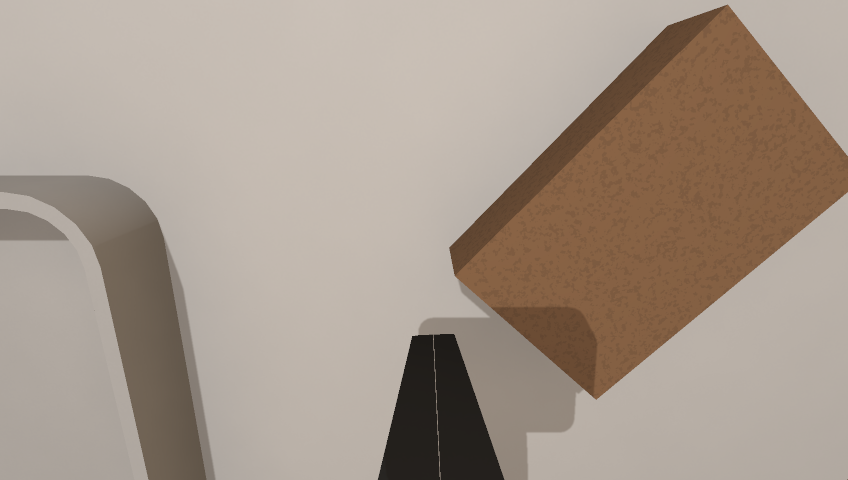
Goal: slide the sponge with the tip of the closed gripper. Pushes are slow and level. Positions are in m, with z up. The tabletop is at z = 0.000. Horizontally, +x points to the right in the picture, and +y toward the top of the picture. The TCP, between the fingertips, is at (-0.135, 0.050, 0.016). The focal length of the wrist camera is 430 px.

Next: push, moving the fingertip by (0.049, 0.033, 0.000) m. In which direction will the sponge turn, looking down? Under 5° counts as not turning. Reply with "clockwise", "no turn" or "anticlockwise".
no turn
